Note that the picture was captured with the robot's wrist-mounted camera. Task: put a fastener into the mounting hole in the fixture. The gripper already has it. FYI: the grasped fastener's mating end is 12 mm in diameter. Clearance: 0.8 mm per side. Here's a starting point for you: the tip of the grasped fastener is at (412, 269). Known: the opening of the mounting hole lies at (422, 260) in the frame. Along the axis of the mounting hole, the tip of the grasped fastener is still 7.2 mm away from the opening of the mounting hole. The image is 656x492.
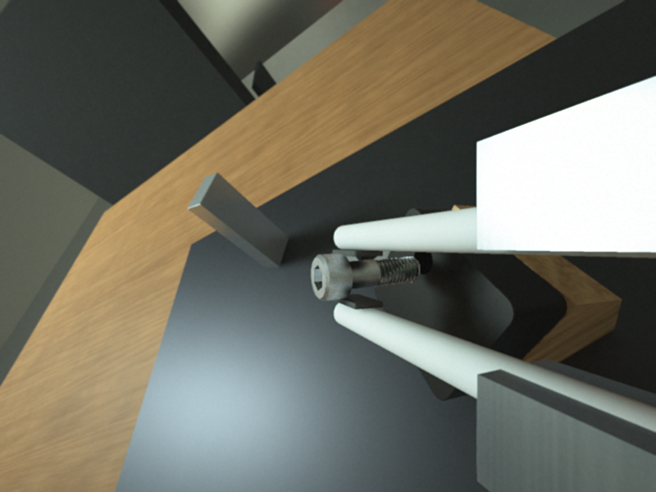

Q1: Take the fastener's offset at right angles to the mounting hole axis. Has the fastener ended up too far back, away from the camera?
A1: No
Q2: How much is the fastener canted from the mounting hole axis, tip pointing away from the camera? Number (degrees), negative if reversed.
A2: -1
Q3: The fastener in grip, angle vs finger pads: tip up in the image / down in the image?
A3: up
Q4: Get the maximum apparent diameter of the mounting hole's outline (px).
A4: 29
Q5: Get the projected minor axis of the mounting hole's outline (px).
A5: 19
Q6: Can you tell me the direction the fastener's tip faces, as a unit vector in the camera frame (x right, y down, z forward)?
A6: [0.92, -0.05, 0.38]
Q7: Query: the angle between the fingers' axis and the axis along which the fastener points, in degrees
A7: 90
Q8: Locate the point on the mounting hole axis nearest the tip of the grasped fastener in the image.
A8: (410, 260)
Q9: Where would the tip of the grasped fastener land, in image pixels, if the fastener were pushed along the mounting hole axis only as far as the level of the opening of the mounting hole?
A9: (425, 268)
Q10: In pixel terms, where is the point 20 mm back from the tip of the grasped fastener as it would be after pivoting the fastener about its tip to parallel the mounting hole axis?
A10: (375, 270)
